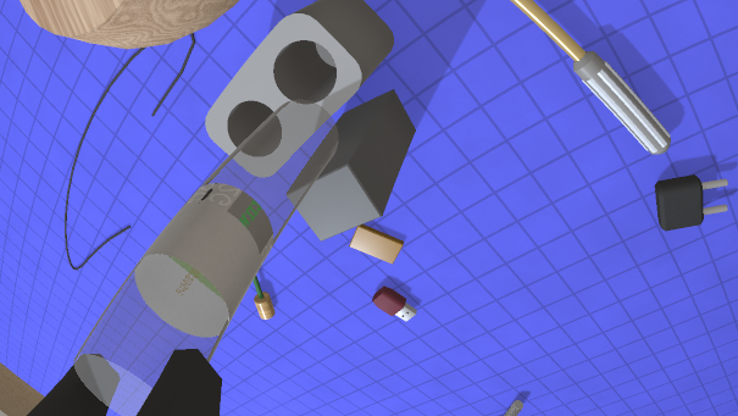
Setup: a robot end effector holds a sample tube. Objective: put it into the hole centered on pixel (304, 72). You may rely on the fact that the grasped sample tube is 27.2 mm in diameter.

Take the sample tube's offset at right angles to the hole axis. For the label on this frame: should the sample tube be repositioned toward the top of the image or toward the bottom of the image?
Top

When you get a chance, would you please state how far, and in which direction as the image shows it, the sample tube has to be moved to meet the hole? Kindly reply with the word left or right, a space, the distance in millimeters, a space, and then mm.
left 9.0 mm

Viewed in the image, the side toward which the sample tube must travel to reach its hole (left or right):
Left

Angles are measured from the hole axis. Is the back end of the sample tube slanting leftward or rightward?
It slants leftward.
